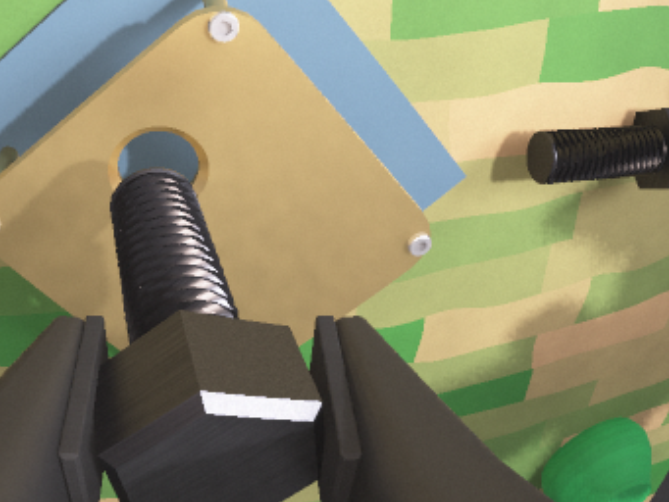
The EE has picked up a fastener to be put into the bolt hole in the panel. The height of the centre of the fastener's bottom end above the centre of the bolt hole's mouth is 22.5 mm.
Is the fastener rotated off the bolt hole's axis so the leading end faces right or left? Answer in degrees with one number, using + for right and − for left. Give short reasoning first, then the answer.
Leading end at (153, 203)
50 mm back along its center line: (207, 418)
If it were straight, that would be at (166, 421)
The difference has a component of 41.2 px right
At about 8.29 px/mm, that's 41.2 / 8.29 = 5.0 mm
Its tail end leans asin(5.0 / 50) = 6° that way, so its leading end points left
Answer: -6

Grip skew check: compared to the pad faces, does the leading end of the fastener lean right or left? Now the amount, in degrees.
Left, 11 degrees

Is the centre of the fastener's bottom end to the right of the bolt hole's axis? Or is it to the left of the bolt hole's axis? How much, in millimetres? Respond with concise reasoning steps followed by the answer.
Leading end at (153, 203), bolt hole at (158, 171)
Gap along the axis ≈ 22.5 mm
Pushed straight in, it lands at (150, 144)
Its miss has a component of 6.3 px left
Scale that way ≈ 4.79 px/mm
Offset = 6.3 / 4.79 = 1.3 mm
Answer: Left, 1.3 mm

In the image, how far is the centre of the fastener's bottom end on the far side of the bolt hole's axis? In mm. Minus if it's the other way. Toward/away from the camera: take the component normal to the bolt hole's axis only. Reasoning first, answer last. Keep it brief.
Leading end at (153, 203), bolt hole at (158, 171)
Gap along the axis ≈ 22.5 mm
Pushed straight in, it lands at (150, 144)
Its miss has a component of 27.4 px to the near side
Scale that way ≈ 4.16 px/mm
Offset = 27.4 / 4.16 = 6.6 mm
Answer: -6.6
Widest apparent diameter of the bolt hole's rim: 82 px
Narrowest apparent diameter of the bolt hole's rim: 70 px
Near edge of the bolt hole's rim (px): (156, 135)
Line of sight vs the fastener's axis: 34 degrees
